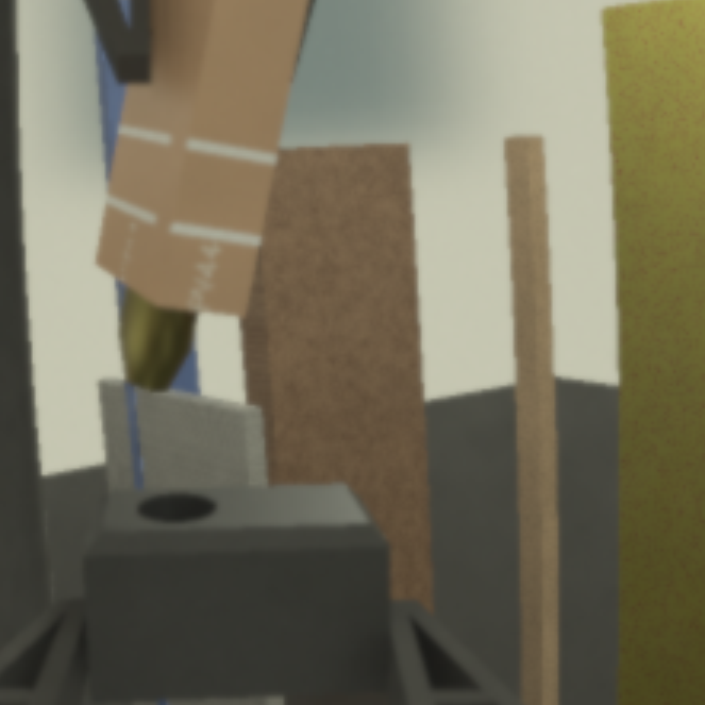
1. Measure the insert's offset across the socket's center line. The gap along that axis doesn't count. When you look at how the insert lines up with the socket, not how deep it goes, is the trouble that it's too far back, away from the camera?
Yes
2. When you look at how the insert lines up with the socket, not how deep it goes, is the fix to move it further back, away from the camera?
No
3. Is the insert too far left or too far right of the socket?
left
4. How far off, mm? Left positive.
3 mm
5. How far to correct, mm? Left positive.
-3 mm
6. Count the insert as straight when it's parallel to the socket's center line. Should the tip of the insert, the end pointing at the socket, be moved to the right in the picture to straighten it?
Yes
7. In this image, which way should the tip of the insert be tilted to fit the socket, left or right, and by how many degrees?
Right, 11 degrees
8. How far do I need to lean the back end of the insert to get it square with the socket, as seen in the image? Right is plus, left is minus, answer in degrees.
-11°
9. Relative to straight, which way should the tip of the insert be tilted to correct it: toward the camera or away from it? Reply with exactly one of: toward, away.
toward
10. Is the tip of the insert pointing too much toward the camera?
No
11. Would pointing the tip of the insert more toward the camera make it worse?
No
